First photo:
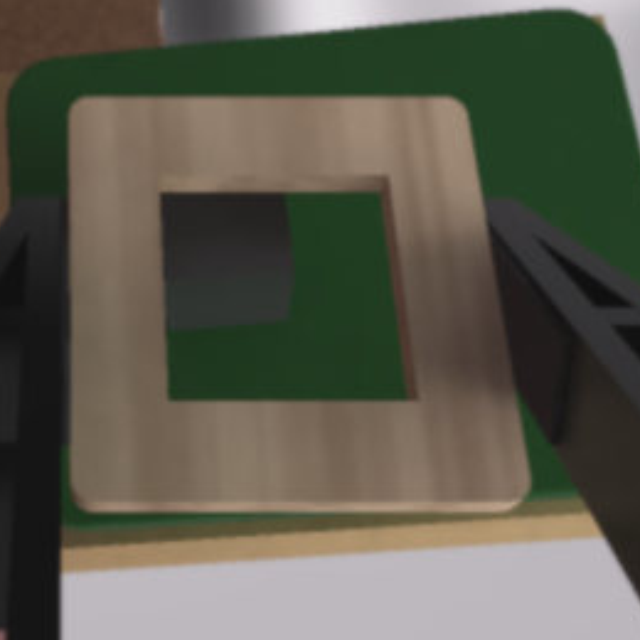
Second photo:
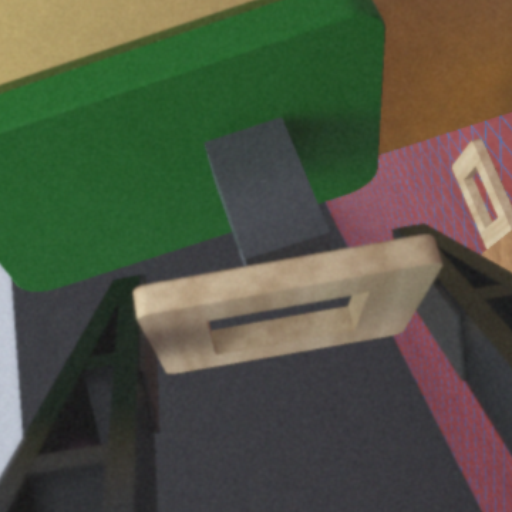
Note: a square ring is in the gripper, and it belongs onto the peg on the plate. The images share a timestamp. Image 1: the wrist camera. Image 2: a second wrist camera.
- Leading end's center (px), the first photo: [277, 298]
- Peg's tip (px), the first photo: [219, 209]
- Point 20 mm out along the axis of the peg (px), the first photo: [216, 148]
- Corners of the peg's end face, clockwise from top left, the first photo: [146, 152], [278, 140], [294, 269], [157, 280]
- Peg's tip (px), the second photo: [289, 263]
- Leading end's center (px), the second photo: [280, 300]
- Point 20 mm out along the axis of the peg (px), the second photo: [330, 369]
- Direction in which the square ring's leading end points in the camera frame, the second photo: [-0.14, -0.89, 0.43]
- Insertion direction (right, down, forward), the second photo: [-0.24, -0.81, 0.54]
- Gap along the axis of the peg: 11.1 mm
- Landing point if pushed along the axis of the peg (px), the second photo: [258, 239]
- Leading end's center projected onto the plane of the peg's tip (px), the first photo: [274, 323]
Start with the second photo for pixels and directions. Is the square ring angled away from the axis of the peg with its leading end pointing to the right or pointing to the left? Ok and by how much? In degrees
Right, 8°
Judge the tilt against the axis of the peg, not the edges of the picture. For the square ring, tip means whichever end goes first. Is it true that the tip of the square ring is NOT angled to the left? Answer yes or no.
yes
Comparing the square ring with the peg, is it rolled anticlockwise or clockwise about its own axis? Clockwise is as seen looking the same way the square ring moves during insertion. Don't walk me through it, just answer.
Clockwise
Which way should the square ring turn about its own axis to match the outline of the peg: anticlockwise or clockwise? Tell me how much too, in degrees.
Anticlockwise, 3°
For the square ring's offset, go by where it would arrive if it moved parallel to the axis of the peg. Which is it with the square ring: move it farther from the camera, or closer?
Move it farther from the camera, 13.7 mm.
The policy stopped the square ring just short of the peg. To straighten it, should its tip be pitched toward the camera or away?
Its tip should be pitched away from the camera.
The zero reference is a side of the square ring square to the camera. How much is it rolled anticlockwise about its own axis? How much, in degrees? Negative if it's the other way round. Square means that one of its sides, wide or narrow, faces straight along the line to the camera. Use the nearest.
-4
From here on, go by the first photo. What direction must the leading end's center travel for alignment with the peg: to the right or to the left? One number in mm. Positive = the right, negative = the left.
-6.3
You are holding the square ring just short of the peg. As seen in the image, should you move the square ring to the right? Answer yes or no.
No
